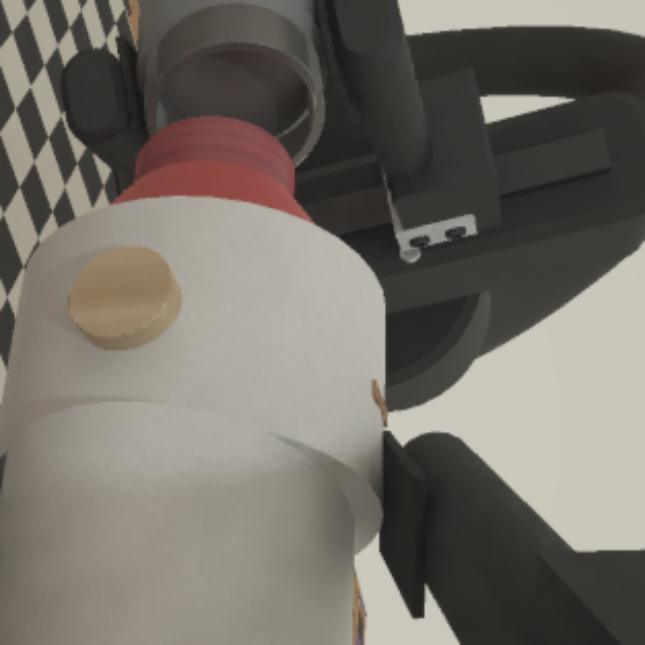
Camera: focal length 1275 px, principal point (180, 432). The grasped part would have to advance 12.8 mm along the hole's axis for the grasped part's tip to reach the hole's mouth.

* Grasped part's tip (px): (215, 168)
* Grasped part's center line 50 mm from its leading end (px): (187, 476)
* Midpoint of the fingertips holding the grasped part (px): (188, 496)
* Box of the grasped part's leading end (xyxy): [141, 116, 290, 214]
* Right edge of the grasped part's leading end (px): (291, 170)
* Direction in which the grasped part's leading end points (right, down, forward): [0.09, -0.88, 0.46]
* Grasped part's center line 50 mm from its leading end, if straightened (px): (224, 430)
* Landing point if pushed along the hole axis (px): (213, 114)
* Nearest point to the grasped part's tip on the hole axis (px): (237, 171)
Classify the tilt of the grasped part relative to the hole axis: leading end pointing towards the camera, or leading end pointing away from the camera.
Towards
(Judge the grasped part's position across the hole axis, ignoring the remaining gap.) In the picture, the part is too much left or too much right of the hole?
Too much left
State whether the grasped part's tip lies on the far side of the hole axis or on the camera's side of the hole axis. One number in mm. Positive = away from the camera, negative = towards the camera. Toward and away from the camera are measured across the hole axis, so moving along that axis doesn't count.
-0.9
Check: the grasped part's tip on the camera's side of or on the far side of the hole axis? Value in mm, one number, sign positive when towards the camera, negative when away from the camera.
+0.9
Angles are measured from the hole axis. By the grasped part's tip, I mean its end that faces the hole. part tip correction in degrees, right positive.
-6
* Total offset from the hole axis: 3.3 mm
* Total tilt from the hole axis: 13 degrees
